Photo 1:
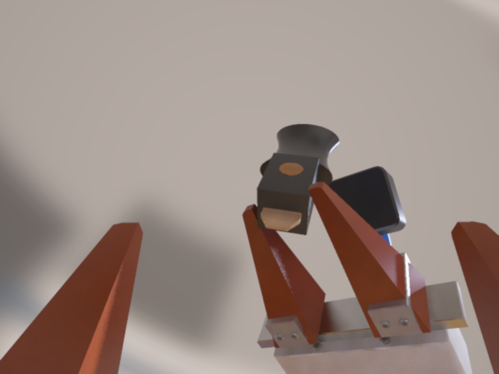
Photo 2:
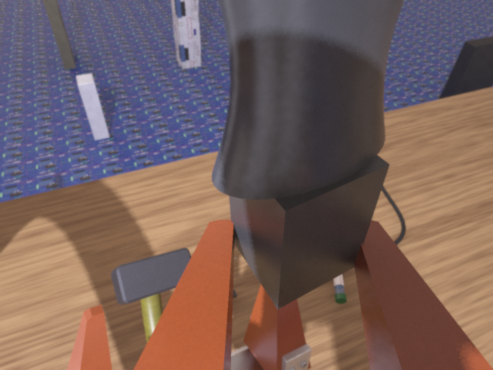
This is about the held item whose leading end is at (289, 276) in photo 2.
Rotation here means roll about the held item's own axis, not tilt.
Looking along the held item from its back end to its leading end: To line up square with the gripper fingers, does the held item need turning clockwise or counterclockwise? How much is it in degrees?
30 deg clockwise
